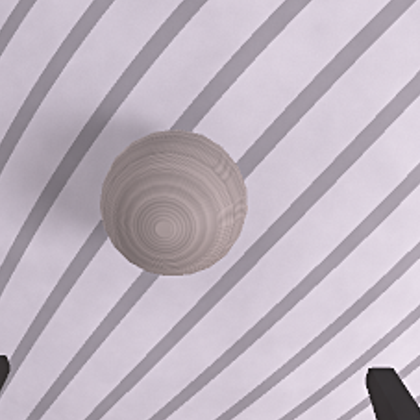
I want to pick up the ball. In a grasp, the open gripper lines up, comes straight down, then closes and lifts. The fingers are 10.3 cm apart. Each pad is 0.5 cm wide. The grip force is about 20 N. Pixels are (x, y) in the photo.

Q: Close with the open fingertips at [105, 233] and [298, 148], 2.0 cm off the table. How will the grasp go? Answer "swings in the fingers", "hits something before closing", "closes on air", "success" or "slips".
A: success
